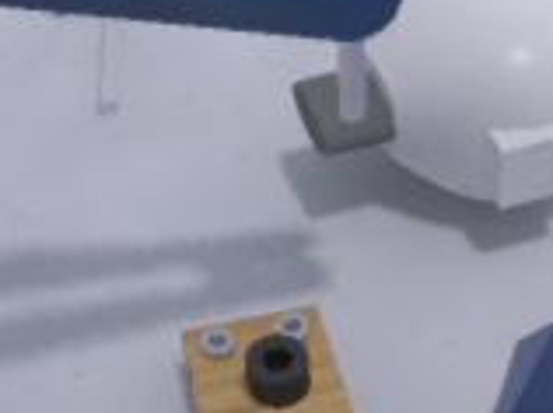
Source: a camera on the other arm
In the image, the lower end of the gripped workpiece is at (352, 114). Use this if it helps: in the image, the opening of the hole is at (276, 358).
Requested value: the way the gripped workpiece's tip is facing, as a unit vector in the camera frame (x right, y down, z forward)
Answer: [0.09, 0.70, 0.71]
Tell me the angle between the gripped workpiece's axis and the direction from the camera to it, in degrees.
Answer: 48°
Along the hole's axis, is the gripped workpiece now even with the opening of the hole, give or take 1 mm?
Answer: No
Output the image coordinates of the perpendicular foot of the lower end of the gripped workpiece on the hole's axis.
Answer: (266, 245)
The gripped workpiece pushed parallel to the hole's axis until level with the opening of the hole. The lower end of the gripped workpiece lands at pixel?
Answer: (356, 226)
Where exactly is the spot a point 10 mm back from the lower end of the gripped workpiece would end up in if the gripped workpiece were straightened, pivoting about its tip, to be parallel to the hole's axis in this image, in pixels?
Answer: (350, 66)
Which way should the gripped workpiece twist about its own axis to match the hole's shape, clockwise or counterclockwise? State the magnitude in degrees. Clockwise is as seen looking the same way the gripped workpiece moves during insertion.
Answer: Can't tell exactly from this view: probably between 29° clockwise and 11° counterclockwise. A closer look or another angle would help.
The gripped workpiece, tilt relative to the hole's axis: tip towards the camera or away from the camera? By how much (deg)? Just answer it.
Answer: Away, 3°
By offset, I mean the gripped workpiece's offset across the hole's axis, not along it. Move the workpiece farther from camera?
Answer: No
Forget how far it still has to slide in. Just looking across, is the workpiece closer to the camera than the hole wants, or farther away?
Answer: farther away
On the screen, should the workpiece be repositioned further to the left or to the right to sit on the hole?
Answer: It should be repositioned further to the left.
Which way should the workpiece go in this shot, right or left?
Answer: It should go left.
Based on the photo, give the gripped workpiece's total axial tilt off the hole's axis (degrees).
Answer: 3°
